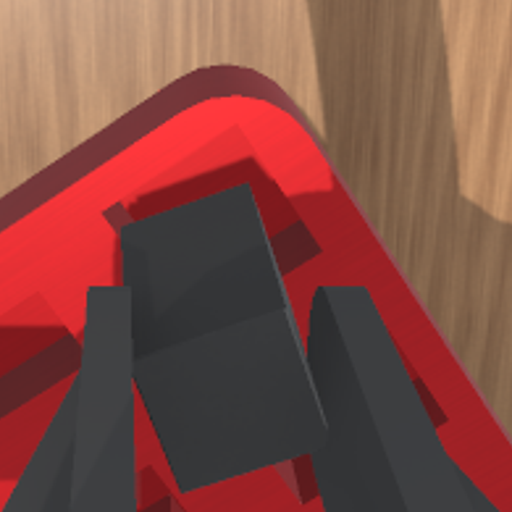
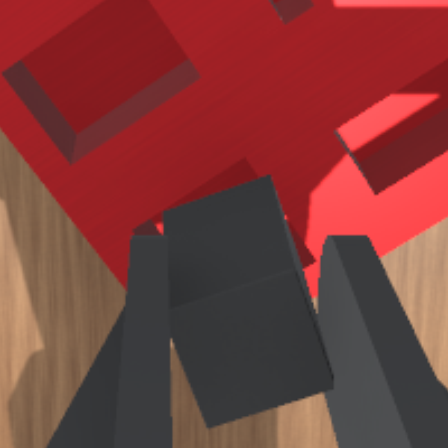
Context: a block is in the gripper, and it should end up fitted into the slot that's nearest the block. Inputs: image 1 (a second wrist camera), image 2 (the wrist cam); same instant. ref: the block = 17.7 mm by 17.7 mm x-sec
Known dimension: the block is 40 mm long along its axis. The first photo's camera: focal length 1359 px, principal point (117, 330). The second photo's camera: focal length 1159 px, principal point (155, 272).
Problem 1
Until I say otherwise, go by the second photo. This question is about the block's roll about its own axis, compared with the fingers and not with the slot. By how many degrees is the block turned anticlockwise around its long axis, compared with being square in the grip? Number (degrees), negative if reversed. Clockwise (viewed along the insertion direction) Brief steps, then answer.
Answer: Across its tip, its midline runs from (181, 260) to (287, 224)
Square in the fingers, that would run from (178, 242) to (290, 242)
So it's rolled about 20° anticlockwise
Answer: 20
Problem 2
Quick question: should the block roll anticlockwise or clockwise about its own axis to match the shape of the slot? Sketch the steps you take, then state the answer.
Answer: Across its tip, its midline runs from (181, 260) to (287, 224)
Matched to the slot, that would run from (188, 271) to (281, 212)
So it's rolled about 14° clockwise
Answer: anticlockwise
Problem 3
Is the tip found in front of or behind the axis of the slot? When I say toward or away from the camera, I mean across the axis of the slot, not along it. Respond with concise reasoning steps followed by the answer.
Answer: The second photo: tip at (234, 242), slot at (225, 245)
The first photo: tip at (205, 262), slot at (212, 232)
Let g be the gap along the axis, d the offset away from the second photo's camera, and s the offset to the right in the second photo
s ≈ 1.6 mm
In the second photo it looks -0.3 mm out along the axis: 0.39 g + 0.92 d - 0.01 s = -0.3
In the first photo it looks 3.8 mm out along the axis: 0.33 g - 0.94 d - 0.02 s = 3.8
Solving: g = 4.9 mm, d = -2.4 mm
Answer: in front
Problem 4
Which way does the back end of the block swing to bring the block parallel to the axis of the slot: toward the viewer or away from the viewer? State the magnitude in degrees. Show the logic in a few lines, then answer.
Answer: Tip at (234, 242)
30 mm back along its center line: (245, 320)
If it were straight, that would be at (249, 328)
The difference has a component of 8.5 px toward the viewer
At about 6.64 px/mm, that's 8.5 / 6.64 = 1.3 mm
Its back end leans asin(1.3 / 30) = 2° that way, so its tip points away from the viewer
Answer: 2° away
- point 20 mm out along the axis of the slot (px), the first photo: (222, 285)
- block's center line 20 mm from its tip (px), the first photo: (217, 326)
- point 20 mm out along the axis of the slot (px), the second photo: (233, 298)
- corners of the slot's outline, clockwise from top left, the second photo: (131, 230), (244, 156), (317, 261), (206, 329)
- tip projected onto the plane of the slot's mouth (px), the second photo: (232, 231)
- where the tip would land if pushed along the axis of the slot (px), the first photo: (203, 250)
